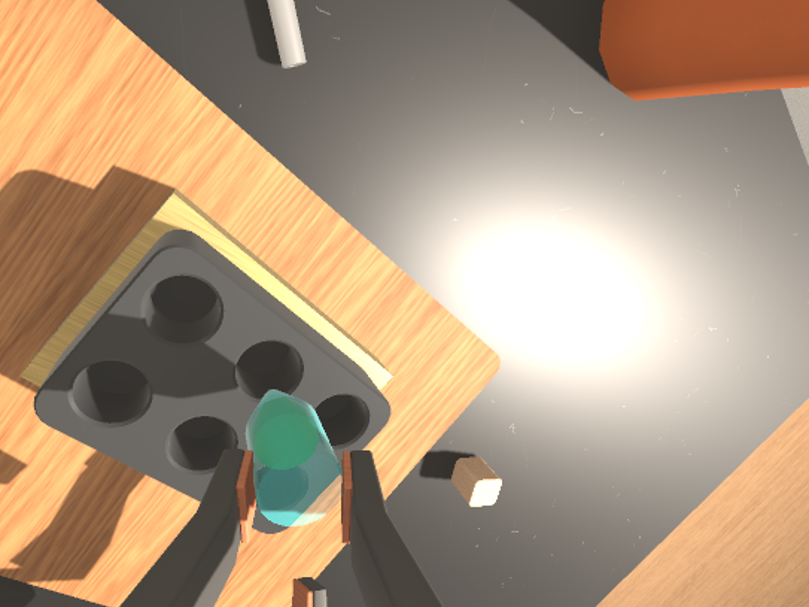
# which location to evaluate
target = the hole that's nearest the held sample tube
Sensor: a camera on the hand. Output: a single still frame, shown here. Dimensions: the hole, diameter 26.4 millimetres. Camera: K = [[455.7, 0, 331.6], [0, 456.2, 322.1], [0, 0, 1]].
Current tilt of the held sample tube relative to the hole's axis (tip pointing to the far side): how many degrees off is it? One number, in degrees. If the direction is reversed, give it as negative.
0.0

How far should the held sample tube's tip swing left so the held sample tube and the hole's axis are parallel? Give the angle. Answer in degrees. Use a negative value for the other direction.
0.0

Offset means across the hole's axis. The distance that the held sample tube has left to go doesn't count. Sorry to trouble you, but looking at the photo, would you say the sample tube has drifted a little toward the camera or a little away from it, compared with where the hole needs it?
away

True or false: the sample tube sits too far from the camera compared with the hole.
True

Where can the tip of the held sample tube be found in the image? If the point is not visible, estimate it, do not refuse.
(272, 396)

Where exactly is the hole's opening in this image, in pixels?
(268, 372)

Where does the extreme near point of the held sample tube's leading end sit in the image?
(270, 389)

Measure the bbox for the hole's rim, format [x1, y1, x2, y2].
[235, 341, 300, 401]

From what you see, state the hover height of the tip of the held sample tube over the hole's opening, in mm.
9.6 mm
